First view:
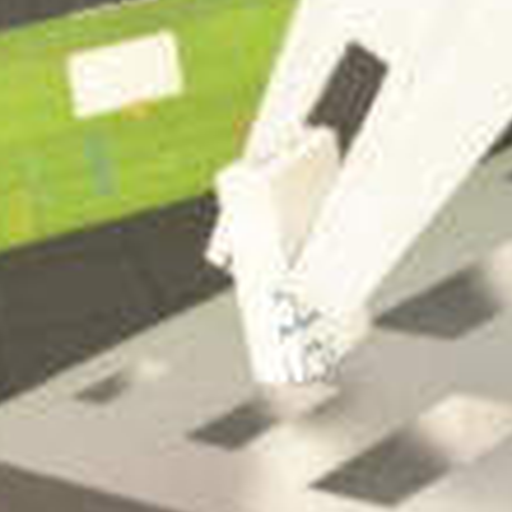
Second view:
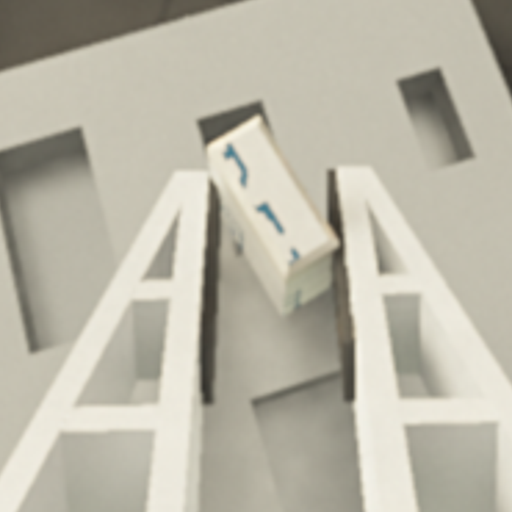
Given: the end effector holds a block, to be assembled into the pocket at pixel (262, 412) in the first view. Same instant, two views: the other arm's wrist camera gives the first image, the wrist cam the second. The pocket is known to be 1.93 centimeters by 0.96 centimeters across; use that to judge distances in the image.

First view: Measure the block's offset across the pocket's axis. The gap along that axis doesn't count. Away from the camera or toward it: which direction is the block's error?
Away from the camera.
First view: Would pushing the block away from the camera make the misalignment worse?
Yes
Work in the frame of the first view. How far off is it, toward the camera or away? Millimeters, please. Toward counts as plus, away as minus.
-6.6 mm
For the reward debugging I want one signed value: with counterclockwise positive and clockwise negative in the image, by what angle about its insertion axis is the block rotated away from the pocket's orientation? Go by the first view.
14°
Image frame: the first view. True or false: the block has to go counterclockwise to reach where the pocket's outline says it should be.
False.
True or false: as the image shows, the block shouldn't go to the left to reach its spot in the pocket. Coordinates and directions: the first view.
False
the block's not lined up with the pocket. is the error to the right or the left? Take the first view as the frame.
to the right
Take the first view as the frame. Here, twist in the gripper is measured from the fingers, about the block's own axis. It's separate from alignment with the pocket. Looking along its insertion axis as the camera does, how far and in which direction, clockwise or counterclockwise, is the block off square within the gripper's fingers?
It's 30° counterclockwise off square in the fingers.
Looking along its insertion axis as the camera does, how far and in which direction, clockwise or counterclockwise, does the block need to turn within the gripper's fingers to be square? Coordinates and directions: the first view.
It needs to turn 30° clockwise in the fingers.
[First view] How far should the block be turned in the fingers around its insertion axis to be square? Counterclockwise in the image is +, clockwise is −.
-30°
